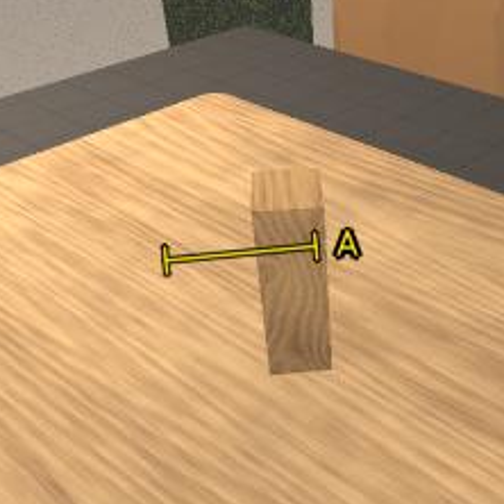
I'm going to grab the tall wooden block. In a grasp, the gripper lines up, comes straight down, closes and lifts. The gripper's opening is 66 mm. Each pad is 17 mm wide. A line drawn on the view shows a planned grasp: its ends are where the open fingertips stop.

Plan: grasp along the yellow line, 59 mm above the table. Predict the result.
A finger hits the tall wooden block on the way in.
